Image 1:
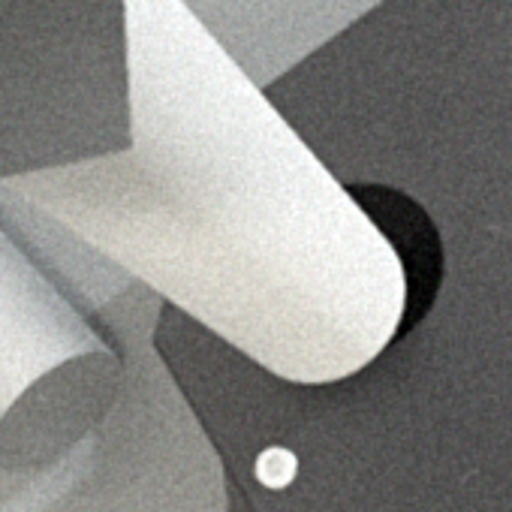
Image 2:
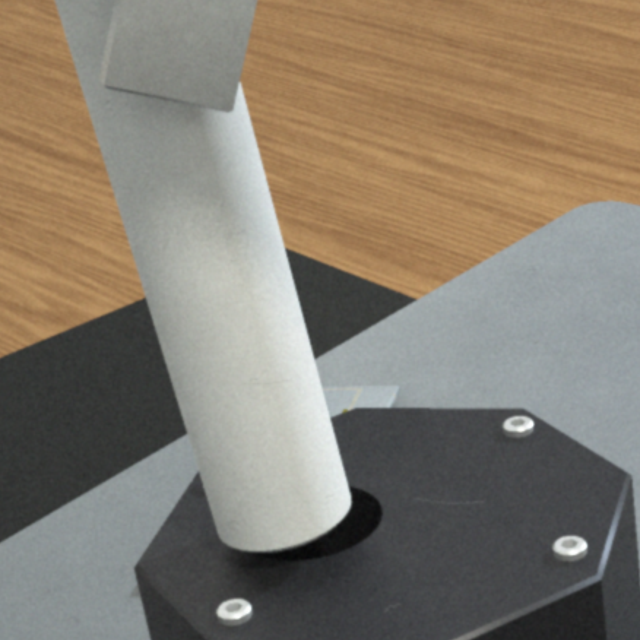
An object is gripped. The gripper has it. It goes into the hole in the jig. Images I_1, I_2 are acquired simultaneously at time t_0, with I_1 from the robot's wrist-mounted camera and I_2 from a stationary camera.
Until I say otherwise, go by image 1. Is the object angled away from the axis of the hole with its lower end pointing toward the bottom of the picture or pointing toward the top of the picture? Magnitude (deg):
2° down
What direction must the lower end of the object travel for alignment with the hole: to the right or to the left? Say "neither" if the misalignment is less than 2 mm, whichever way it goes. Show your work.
Lower end at (322, 301), hole at (352, 268)
Gap along the axis ≈ 4.0 mm
Pushed straight in, it lands at (330, 310)
Its miss has a component of 23.3 px to the left
Scale that way ≈ 7.49 px/mm
Offset = 23.3 / 7.49 = 3.1 mm
Answer: right
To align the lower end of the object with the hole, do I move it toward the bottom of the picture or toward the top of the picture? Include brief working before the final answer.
Lower end at (322, 301), hole at (352, 268)
Gap along the axis ≈ 4.0 mm
Pushed straight in, it lands at (330, 310)
Its miss has a component of 39.6 px toward the bottom of the picture
Scale that way ≈ 7.24 px/mm
Offset = 39.6 / 7.24 = 5.5 mm
Answer: up
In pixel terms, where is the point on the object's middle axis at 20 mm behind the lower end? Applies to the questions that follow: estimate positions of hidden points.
(262, 247)
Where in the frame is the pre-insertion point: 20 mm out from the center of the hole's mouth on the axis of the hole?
(311, 213)
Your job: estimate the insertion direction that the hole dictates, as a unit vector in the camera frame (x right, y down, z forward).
[0.35, 0.23, 0.91]
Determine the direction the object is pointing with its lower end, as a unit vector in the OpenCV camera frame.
[0.43, 0.25, 0.87]
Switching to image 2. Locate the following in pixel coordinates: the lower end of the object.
(285, 519)
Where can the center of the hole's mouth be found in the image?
(310, 521)
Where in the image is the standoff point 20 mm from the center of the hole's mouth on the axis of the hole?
(291, 414)
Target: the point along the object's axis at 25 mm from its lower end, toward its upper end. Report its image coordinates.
(246, 382)
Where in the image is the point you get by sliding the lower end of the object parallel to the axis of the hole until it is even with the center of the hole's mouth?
(289, 540)
